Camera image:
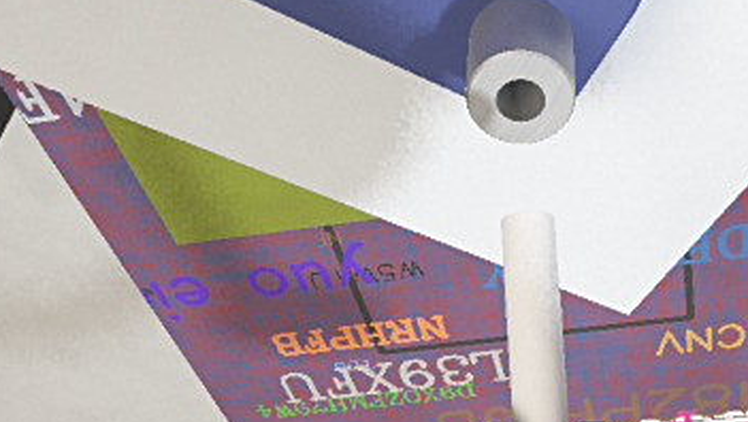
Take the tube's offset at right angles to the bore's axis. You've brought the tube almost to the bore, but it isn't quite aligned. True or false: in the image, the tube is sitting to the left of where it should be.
False
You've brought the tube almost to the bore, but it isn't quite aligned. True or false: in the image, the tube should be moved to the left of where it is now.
True
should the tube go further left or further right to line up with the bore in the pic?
further left
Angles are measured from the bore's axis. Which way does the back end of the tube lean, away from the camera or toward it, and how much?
Away from the camera, 29 degrees.
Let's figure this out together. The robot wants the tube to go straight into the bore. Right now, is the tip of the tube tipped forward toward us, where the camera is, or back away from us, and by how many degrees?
Forward toward us, 29 degrees.
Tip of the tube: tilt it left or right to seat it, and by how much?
Right by 4°
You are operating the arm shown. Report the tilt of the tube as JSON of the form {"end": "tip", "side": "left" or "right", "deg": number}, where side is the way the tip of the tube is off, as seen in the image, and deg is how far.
{"end": "tip", "side": "left", "deg": 4}
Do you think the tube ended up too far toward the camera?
No
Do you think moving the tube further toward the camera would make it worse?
No
